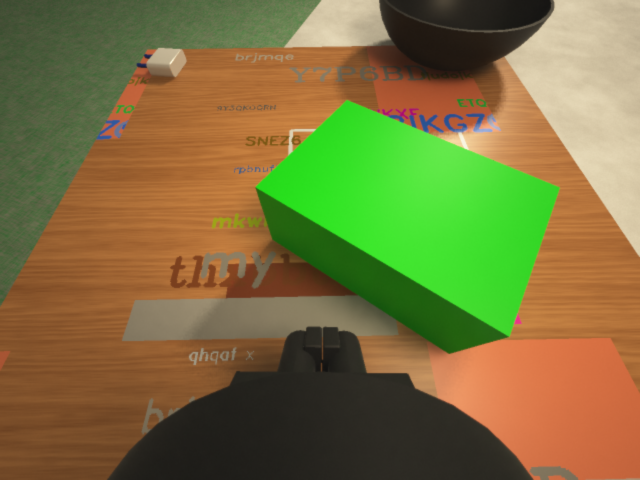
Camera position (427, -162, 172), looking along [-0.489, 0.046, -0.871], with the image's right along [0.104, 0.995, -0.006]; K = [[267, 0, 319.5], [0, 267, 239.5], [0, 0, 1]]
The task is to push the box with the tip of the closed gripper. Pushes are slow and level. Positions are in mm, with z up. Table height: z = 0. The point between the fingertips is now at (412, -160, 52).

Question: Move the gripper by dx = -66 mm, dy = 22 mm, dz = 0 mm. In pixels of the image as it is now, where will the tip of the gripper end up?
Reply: (349, 214)

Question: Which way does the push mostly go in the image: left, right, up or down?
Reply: up

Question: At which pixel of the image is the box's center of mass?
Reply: (394, 217)

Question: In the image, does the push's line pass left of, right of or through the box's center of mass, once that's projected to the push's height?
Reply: Left of it

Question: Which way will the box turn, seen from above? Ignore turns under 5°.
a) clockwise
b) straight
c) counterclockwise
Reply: a

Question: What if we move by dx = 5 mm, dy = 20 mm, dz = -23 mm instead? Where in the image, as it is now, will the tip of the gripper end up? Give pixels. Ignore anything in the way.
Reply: (364, 361)

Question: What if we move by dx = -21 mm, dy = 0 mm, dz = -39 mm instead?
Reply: (318, 320)
